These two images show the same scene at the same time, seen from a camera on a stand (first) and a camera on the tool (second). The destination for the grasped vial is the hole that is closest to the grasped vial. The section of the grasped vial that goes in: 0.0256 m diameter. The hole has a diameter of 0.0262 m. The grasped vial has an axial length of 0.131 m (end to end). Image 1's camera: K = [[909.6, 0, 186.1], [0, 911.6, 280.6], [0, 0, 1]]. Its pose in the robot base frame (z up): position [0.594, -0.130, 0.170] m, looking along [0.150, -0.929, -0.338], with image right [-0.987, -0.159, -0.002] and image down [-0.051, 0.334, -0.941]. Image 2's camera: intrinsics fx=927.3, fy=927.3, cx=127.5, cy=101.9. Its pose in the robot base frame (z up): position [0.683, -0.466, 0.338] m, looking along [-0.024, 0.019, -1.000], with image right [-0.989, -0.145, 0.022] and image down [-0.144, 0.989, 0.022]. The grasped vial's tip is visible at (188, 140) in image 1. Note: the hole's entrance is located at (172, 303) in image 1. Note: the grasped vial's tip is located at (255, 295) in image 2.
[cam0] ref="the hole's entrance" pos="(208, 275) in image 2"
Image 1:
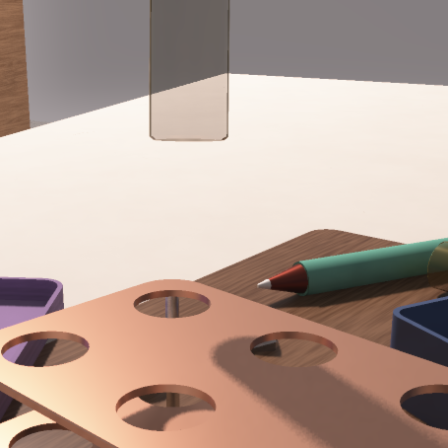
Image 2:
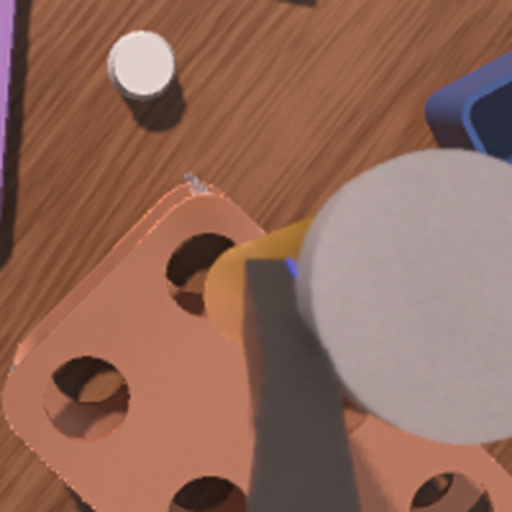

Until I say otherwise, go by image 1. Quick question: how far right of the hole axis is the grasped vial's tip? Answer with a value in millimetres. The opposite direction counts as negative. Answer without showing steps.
5.7
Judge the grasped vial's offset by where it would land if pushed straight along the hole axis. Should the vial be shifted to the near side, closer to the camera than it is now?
Yes
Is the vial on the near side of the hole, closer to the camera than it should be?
No
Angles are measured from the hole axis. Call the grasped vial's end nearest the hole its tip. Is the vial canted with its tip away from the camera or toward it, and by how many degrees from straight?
Tip toward the camera, 13°
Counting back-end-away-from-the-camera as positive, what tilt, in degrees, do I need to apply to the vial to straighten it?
-13 degrees
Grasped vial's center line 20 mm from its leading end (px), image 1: (189, 77)
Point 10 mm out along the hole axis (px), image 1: (172, 275)
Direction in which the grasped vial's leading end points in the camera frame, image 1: [-0.01, 0.99, 0.11]
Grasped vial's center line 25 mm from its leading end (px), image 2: (274, 295)
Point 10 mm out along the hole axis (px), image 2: (212, 282)
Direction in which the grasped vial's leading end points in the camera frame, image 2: [-0.03, 0.21, 0.98]
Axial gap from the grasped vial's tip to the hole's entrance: 54.1 mm
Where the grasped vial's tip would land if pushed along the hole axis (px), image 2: (227, 254)
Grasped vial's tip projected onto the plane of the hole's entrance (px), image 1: (189, 296)
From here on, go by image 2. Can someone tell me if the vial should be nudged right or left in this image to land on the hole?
It should be nudged left.
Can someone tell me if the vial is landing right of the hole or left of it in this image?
It's landing right of it.
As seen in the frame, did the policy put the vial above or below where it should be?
Above
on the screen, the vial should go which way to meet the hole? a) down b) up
a
